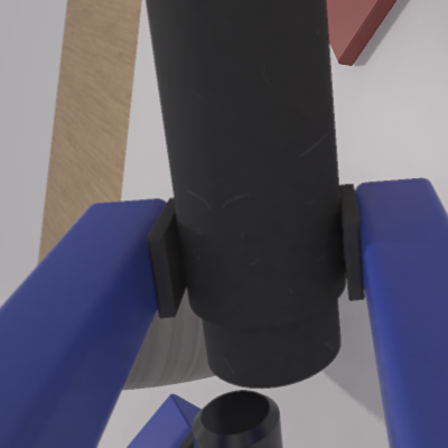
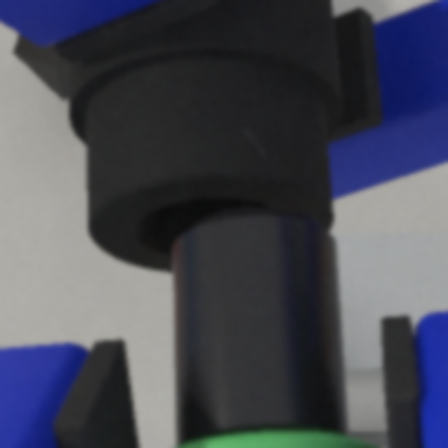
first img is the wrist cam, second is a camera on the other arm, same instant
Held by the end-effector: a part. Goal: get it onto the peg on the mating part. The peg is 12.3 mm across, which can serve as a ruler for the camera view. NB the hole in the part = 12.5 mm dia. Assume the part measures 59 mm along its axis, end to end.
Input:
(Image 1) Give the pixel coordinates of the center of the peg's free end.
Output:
(235, 411)
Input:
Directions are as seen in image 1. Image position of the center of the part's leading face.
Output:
(275, 348)
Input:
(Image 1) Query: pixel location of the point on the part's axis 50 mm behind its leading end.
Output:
(239, 13)
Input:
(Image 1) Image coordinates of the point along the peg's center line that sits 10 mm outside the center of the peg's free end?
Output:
(228, 350)
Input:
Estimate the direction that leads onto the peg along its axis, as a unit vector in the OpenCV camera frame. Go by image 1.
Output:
[0.03, 0.96, 0.29]
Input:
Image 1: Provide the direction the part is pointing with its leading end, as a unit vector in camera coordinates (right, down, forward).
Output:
[0.05, 0.96, 0.28]
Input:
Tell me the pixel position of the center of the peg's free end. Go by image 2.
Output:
(255, 233)
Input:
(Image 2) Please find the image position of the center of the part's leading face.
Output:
(213, 230)
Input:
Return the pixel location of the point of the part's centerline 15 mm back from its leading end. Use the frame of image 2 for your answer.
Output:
(205, 71)
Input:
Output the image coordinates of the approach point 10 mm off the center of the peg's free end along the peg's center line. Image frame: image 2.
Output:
(250, 117)
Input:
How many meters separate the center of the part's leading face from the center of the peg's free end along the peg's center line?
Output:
0.0045 m
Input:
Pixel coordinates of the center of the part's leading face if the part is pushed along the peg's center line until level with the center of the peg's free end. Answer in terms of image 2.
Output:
(214, 280)
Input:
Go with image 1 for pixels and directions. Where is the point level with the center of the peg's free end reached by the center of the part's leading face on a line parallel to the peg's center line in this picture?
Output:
(277, 374)
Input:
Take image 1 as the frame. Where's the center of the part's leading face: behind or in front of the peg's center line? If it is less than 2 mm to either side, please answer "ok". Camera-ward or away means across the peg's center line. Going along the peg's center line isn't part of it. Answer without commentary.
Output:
behind
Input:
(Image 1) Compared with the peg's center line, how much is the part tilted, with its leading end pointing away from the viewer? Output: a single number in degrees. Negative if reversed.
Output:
-1
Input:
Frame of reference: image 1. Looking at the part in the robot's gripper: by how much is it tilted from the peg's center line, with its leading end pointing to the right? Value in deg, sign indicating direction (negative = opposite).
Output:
+1
